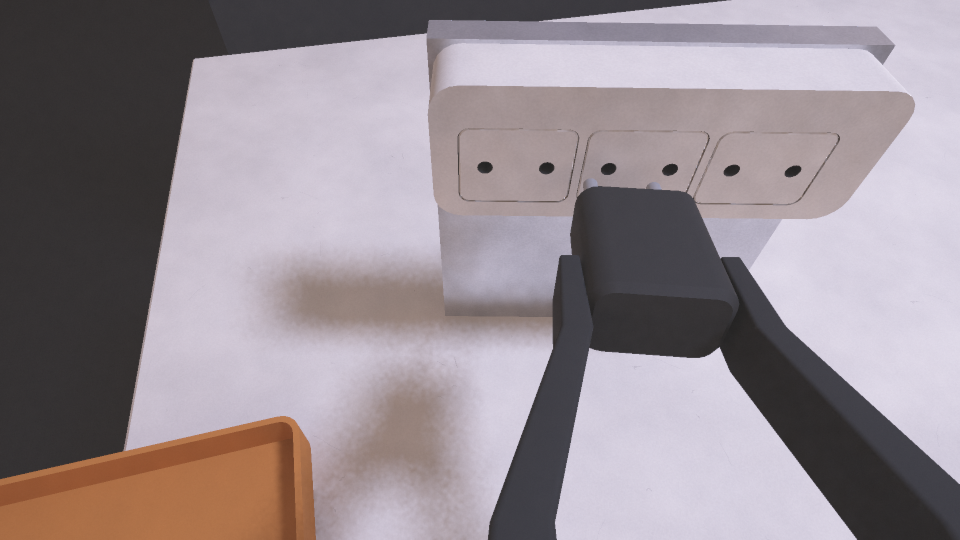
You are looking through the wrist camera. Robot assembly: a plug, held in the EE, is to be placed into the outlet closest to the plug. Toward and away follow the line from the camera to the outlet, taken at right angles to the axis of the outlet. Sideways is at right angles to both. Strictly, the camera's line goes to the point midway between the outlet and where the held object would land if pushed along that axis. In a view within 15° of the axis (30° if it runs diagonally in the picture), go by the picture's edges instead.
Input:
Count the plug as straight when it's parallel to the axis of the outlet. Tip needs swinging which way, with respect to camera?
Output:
Toward the camera.
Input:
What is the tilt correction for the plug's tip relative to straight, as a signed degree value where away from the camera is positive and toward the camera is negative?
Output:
-11.7°
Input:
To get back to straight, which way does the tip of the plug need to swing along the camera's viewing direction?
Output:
Toward the camera
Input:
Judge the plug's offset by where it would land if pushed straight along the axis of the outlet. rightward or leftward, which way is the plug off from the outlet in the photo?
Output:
leftward
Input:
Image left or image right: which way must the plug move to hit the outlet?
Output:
Image right
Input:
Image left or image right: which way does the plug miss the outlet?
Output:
Image left
